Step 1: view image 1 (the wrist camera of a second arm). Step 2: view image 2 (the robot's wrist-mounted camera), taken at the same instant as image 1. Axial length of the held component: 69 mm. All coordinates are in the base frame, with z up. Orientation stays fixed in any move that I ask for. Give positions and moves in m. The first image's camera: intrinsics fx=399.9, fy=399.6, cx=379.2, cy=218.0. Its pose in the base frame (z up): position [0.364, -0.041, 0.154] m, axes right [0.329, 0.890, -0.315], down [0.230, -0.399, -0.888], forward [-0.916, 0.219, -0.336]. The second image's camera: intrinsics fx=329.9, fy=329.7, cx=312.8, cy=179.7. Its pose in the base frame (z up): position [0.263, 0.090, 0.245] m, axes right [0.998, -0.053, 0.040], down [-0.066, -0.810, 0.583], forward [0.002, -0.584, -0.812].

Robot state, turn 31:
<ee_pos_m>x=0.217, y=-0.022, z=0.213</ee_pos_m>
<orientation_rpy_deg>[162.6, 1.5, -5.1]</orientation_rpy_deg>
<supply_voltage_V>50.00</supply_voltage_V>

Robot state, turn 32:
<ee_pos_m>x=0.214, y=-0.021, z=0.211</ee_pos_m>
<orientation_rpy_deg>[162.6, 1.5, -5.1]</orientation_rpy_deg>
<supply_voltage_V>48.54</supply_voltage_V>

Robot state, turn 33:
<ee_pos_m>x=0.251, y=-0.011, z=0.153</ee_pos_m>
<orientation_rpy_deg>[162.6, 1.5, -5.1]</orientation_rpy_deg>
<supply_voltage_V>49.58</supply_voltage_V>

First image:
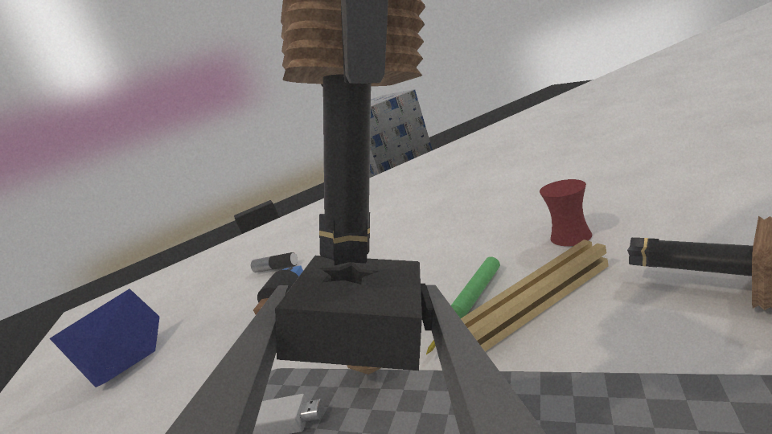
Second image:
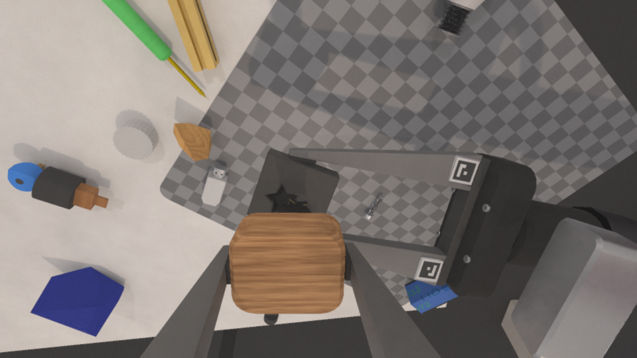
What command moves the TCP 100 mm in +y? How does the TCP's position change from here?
x=0.000, y=0.100, z=0.000
